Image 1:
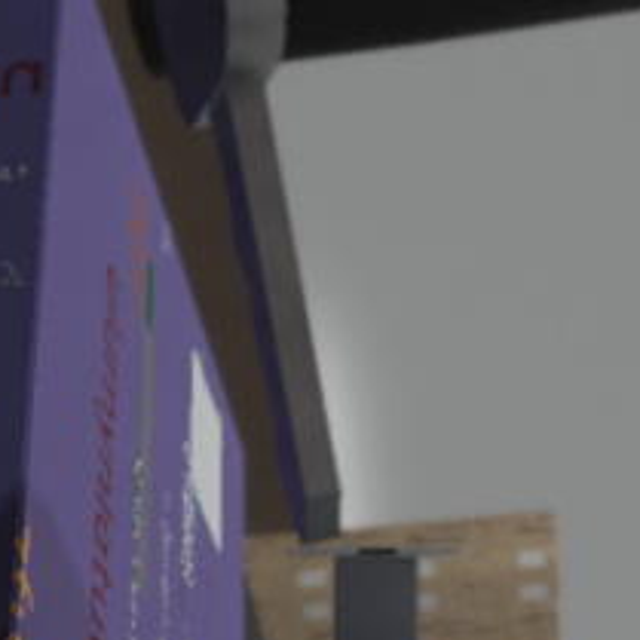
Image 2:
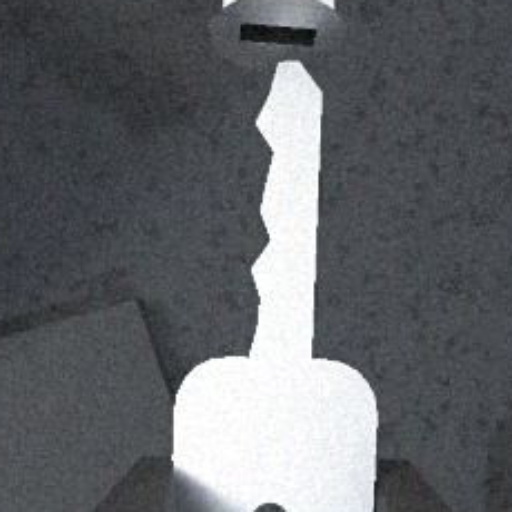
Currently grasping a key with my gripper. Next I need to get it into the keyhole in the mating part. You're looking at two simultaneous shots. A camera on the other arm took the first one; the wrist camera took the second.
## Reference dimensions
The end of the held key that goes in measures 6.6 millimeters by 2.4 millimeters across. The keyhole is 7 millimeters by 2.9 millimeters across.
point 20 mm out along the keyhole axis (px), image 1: (376,243)
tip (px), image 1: (320,541)
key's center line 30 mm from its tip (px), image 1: (228,68)
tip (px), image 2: (290,66)
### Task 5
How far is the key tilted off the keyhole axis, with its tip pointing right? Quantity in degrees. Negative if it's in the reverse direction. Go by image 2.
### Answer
+1.6
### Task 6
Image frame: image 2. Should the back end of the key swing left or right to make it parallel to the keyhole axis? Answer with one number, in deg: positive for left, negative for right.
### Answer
-1.6
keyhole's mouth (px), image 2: (277,34)
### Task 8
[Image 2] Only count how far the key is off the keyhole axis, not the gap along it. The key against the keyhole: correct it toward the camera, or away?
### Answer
toward the camera
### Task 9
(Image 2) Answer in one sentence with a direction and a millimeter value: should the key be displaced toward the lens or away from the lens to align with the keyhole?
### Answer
It should be displaced 3.9 mm toward the lens.
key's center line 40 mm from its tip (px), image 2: (274,481)
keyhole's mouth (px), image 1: (376,552)
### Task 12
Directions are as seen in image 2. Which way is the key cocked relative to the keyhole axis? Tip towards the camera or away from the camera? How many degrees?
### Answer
towards, 10.6°
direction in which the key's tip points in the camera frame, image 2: [0.04, -1.00, -0.02]
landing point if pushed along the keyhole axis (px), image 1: (320,553)
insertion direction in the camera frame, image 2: [0.01, -0.99, 0.16]
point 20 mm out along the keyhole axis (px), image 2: (275,240)
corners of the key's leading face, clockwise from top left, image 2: (278,61), (299,61), (303,70), (283,71)
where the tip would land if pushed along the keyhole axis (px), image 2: (291,59)
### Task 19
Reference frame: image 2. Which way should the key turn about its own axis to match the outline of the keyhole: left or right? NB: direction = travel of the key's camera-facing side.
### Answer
right
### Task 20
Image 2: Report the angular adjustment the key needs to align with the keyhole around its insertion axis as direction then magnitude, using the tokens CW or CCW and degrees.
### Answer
CW 17.3
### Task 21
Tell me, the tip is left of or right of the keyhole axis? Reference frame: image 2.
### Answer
right
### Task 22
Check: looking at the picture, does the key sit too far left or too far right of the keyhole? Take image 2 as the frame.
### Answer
Too far right
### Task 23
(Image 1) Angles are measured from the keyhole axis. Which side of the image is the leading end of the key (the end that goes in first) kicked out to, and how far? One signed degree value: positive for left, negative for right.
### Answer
-10.7°
